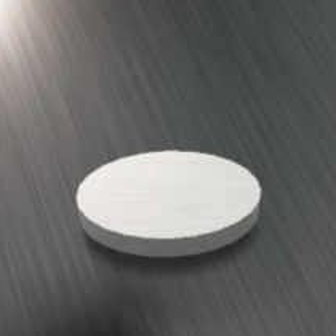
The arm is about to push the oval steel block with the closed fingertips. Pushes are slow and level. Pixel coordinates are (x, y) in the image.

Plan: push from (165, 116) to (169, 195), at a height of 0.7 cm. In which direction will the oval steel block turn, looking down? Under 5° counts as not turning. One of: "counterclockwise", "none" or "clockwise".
none

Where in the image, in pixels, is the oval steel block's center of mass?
(168, 203)
